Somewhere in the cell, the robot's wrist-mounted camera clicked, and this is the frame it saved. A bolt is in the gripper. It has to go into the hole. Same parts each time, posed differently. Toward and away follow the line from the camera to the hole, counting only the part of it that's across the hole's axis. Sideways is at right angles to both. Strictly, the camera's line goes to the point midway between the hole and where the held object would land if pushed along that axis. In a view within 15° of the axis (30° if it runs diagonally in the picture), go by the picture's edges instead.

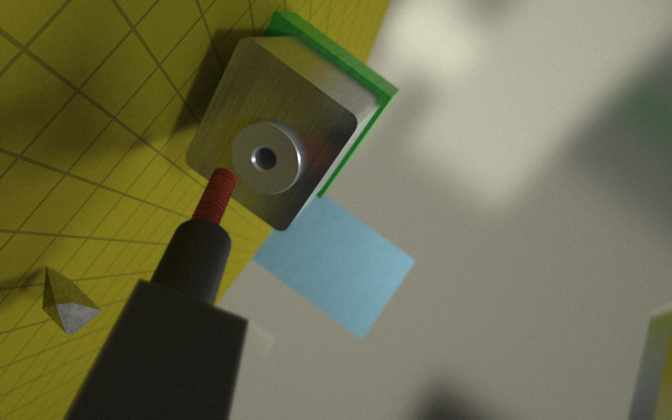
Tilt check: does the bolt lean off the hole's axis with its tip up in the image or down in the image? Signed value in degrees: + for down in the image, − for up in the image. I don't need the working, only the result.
-24
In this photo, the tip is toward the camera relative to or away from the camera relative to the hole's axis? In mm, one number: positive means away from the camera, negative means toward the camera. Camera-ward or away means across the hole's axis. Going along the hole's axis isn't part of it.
+1.7
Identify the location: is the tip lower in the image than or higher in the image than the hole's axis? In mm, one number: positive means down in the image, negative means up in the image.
-2.0
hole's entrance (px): x=264, y=159
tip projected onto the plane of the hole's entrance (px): x=255, y=156

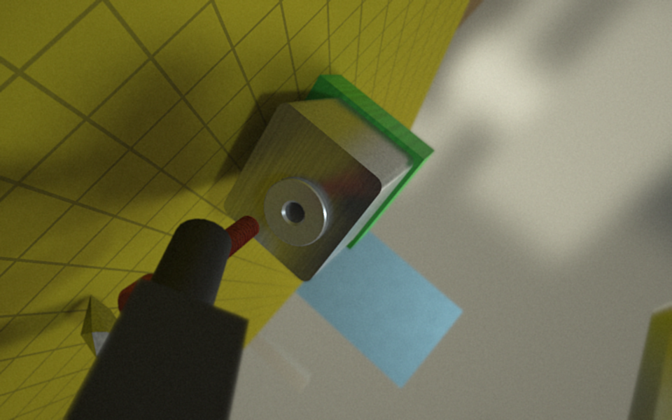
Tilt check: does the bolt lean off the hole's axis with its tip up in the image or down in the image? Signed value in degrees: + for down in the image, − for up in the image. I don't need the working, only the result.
-6
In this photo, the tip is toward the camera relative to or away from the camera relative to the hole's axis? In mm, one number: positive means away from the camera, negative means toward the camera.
+1.9
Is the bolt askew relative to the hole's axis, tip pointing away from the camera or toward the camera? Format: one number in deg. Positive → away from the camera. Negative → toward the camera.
+2
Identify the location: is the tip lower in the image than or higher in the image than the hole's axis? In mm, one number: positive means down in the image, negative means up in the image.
-2.9
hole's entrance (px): x=293, y=213
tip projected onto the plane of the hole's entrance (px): x=283, y=207

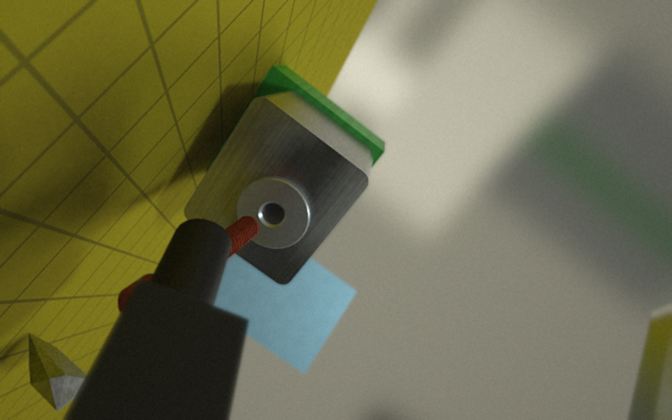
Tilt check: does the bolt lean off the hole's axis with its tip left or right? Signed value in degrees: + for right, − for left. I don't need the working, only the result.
+11
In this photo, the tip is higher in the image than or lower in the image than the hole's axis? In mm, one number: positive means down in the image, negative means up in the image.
+0.3
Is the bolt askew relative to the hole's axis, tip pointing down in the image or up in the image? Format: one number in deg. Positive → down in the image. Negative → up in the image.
-2
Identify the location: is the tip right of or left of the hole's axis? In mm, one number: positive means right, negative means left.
-3.7
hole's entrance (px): x=272, y=214
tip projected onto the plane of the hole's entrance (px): x=259, y=215

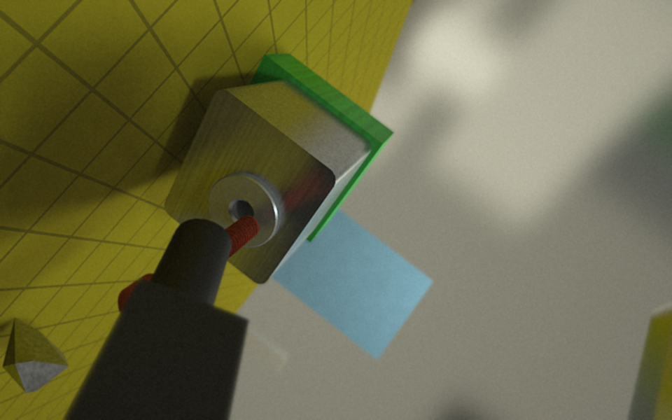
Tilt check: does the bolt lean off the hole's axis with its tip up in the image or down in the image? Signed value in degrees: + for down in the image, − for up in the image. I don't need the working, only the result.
0
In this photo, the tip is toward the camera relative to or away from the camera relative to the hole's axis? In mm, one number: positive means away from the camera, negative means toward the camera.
-1.7
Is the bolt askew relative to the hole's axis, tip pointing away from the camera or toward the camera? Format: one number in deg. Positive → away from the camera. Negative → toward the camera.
0
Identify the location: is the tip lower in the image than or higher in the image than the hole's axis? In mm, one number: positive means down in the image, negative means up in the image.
+4.0
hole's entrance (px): x=241, y=212
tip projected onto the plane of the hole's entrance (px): x=254, y=221

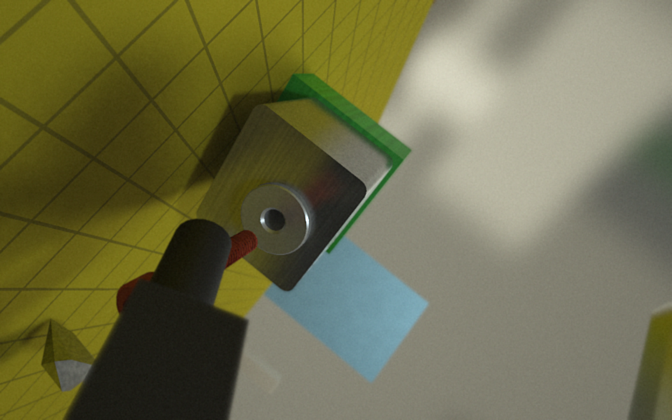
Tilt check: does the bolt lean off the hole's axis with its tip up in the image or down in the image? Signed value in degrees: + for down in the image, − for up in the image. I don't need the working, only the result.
+3
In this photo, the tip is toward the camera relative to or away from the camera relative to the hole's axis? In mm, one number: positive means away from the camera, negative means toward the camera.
+3.9
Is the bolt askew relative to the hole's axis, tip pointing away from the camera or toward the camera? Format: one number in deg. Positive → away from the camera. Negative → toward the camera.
+3
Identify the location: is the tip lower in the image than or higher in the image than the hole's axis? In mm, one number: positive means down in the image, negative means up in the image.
+0.2
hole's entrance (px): x=273, y=220
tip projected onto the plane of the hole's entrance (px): x=264, y=228

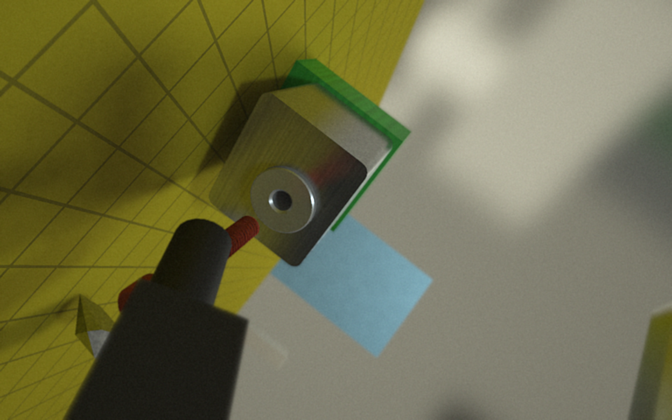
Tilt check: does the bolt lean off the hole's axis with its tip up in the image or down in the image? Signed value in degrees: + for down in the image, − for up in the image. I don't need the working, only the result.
0
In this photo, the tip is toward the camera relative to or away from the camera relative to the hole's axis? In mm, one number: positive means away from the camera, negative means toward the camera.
0.0
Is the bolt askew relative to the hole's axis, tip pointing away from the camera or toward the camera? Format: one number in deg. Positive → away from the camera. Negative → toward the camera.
0
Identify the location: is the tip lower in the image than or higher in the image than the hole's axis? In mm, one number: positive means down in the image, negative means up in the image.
0.0
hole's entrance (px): x=280, y=201
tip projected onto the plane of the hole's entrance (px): x=280, y=201

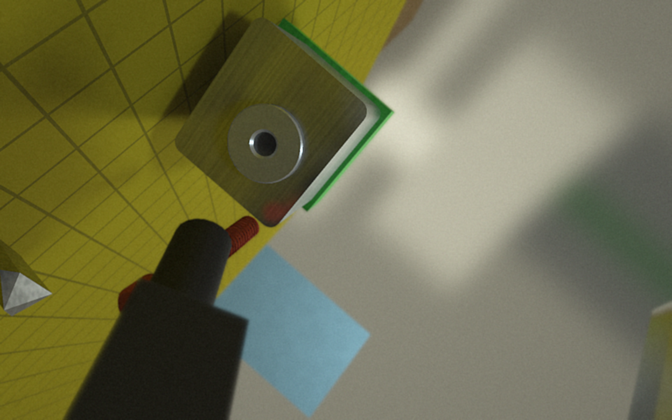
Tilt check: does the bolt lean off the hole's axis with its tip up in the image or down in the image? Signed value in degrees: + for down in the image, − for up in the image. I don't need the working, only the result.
-5
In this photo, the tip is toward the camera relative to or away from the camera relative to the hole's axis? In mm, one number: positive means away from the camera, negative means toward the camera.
+9.8
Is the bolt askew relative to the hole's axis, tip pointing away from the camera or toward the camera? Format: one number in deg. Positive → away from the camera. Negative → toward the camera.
-10
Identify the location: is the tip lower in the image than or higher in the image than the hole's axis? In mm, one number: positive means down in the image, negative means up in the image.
+17.7
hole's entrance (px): x=263, y=144
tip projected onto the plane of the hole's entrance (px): x=258, y=220

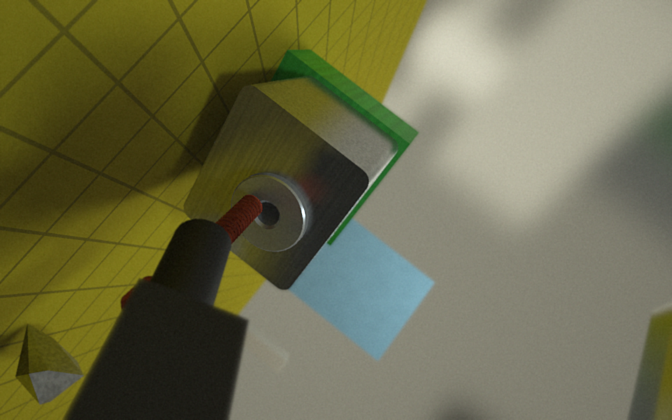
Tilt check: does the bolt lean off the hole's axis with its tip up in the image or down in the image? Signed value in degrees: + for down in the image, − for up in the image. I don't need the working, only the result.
-7
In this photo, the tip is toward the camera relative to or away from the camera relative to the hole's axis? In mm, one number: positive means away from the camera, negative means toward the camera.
+1.0
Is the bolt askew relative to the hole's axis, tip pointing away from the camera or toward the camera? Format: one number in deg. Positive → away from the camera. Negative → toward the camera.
-8
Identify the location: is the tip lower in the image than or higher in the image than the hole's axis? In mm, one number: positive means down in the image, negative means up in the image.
-4.1
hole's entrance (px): x=266, y=215
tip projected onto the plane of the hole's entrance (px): x=253, y=203
